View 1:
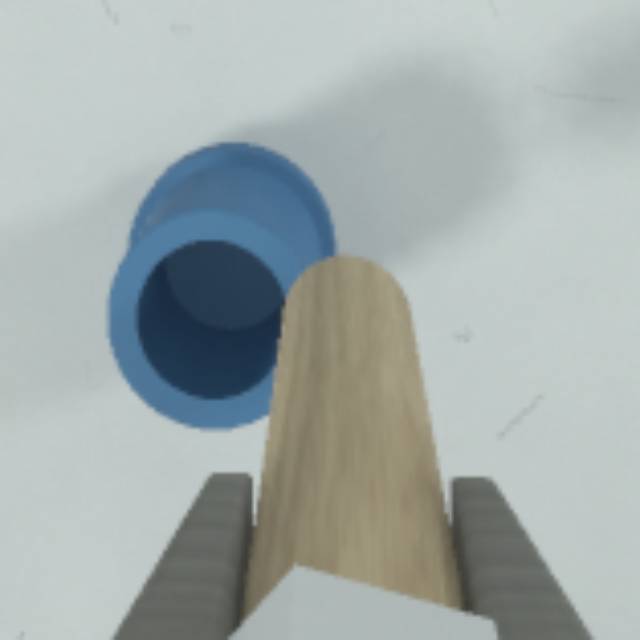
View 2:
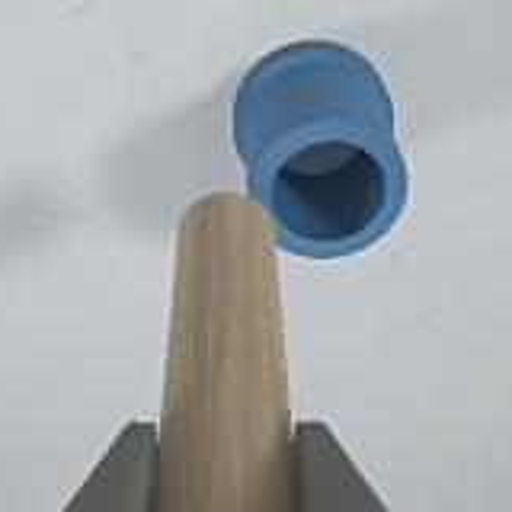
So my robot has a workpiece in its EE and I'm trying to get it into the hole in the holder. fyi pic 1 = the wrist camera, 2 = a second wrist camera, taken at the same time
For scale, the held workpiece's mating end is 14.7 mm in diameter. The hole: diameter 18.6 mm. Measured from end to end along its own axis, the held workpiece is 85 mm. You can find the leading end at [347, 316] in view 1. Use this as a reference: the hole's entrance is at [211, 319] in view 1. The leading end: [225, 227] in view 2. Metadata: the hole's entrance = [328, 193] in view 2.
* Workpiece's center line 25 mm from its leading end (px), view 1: [349, 407]
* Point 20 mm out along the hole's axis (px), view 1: [191, 384]
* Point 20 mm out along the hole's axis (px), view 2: [343, 261]
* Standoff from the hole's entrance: 6.0 mm
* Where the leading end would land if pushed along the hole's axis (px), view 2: [225, 208]
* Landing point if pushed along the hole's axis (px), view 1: [347, 299]
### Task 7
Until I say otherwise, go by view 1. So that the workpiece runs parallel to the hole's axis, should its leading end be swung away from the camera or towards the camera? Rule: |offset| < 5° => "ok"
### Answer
ok
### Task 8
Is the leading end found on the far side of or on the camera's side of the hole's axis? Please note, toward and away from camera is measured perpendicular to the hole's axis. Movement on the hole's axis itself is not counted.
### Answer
Camera's side
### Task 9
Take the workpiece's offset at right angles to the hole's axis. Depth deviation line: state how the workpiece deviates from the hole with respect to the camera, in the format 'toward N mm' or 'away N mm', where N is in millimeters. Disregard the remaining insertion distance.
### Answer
toward 5.1 mm
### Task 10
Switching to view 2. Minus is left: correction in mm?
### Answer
16.6 mm
